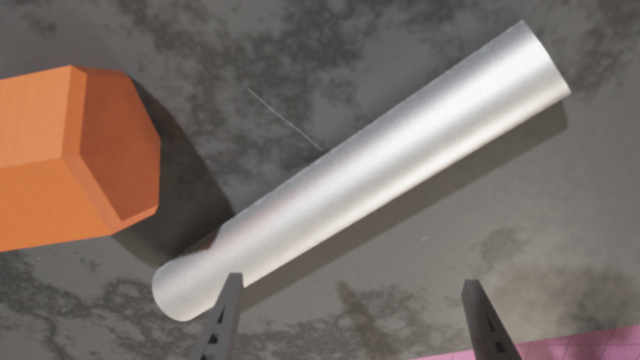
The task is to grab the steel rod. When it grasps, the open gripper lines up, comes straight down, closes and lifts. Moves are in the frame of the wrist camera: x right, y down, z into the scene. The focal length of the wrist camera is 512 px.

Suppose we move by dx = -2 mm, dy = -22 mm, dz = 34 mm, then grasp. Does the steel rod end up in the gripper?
No

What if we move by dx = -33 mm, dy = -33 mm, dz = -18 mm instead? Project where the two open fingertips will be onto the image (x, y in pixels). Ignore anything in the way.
(106, 168) and (354, 175)

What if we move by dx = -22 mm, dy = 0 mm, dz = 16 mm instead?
(183, 271) and (382, 276)

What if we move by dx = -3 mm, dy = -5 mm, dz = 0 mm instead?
(232, 263) and (451, 269)

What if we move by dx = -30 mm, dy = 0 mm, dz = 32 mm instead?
(171, 263) and (353, 268)

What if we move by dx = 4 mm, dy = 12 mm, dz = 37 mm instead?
(269, 292) and (446, 297)

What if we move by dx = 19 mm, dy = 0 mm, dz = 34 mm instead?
(310, 262) and (490, 267)
